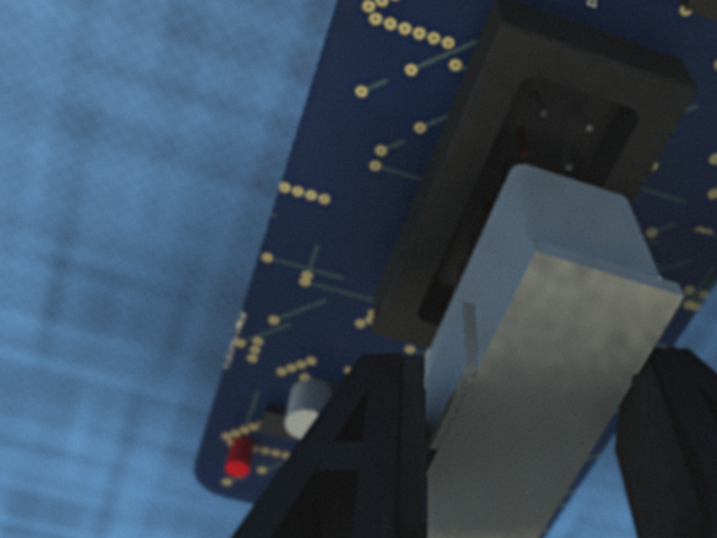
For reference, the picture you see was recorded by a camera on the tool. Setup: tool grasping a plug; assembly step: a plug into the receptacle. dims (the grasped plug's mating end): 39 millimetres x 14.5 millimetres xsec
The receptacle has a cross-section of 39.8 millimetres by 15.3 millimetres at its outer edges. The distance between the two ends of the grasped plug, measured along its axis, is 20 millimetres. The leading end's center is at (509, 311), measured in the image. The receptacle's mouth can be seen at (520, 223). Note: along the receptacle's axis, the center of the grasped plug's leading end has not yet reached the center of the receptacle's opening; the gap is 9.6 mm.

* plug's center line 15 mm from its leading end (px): (521, 397)
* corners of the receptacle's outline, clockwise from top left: (524, 72), (644, 111), (516, 346), (413, 319)
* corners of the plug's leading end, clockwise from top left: (514, 159), (632, 197), (504, 437), (401, 410)
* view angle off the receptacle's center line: 36°
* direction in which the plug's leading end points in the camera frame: [-0.02, -0.45, 0.89]
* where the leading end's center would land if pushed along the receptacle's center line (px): (503, 262)

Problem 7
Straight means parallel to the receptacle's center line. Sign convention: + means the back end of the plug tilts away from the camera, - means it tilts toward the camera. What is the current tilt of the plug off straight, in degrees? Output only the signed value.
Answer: -4

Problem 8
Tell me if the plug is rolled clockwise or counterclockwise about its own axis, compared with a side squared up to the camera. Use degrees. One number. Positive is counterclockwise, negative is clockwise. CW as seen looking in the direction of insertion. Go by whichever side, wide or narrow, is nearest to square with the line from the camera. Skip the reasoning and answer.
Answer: -29

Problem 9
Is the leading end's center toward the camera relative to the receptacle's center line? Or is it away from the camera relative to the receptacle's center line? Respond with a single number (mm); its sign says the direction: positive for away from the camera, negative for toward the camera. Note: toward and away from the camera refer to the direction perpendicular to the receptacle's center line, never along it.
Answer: 6

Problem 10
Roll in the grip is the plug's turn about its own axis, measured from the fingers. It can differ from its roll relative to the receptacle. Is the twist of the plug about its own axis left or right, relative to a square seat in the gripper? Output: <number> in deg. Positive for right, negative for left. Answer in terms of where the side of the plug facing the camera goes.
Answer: 21

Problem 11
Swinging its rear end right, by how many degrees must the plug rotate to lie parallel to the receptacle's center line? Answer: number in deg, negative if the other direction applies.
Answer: -1
